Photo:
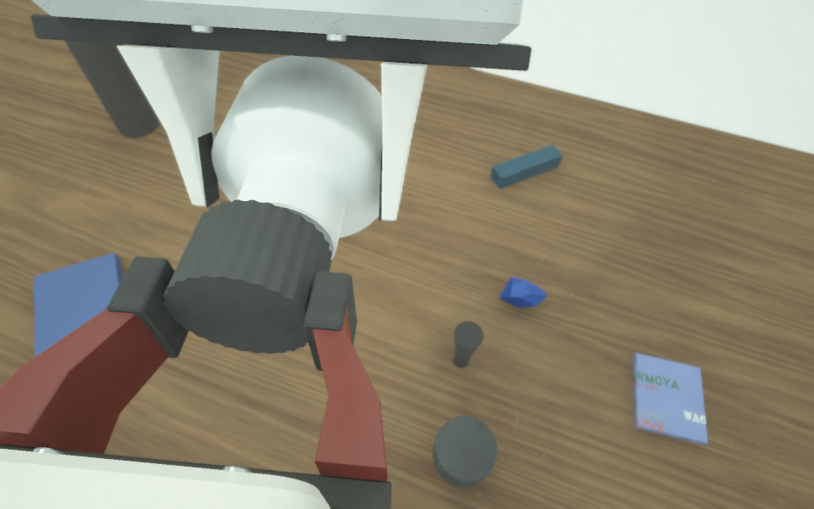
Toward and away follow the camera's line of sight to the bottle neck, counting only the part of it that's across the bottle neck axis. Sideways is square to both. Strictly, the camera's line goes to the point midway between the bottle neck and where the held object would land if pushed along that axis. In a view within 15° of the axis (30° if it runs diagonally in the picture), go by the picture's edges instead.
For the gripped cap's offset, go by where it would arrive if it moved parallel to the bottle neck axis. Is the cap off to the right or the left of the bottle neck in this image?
The left
